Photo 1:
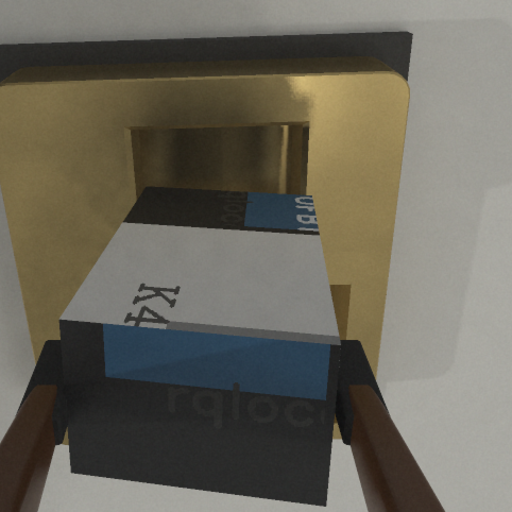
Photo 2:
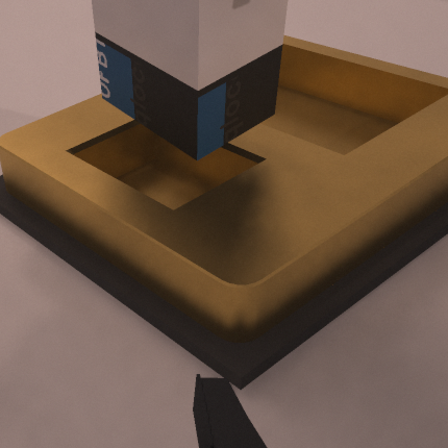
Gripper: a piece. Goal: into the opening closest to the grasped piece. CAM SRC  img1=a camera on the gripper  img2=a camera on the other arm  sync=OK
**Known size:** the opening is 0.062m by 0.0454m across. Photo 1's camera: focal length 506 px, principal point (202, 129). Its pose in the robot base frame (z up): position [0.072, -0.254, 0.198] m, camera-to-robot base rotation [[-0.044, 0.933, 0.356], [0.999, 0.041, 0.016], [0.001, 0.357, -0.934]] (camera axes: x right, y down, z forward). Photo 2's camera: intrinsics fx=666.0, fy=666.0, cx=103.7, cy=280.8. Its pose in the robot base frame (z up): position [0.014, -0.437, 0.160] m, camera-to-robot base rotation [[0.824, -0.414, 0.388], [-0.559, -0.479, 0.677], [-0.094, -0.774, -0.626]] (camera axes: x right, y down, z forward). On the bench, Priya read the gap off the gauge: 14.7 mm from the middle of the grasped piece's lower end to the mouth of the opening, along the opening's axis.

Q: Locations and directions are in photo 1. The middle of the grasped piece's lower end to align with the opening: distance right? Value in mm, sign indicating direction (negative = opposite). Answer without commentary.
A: -1.6
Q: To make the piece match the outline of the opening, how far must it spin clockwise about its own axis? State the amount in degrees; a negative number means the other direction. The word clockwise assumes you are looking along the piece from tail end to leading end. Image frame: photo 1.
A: -2
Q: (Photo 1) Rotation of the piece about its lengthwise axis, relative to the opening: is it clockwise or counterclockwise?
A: Clockwise
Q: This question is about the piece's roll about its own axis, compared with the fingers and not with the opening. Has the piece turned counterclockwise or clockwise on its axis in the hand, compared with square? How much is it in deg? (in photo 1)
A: 0°
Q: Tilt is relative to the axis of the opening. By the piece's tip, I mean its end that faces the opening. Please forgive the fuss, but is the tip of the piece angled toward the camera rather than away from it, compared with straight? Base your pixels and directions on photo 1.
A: No
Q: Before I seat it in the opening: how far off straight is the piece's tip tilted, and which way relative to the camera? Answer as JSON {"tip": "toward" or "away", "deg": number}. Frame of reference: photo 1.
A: {"tip": "away", "deg": 6}
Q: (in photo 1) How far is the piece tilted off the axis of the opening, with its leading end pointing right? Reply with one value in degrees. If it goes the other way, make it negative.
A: +7
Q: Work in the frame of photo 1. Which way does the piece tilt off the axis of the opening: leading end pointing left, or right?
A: Right
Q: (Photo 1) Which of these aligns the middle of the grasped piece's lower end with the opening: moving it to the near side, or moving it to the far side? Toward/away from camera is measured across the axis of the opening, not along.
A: Near side
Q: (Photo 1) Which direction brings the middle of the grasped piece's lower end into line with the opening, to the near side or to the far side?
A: Near side
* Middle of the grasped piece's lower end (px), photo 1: (226, 244)
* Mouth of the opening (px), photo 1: (217, 186)
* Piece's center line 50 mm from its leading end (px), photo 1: (209, 335)
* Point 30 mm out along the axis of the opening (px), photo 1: (220, 229)
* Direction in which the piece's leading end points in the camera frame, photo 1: [0.13, -0.26, 0.96]
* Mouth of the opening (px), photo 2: (162, 154)
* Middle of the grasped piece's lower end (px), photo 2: (185, 106)
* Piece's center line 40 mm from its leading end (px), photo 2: (185, 10)
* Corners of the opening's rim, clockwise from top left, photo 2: (71, 150), (152, 113), (259, 159), (173, 205)
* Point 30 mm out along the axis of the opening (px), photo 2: (158, 83)
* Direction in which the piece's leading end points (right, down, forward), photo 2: [0.09, 0.66, 0.75]
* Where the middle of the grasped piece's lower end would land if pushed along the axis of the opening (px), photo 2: (186, 139)
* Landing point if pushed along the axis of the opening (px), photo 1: (224, 222)
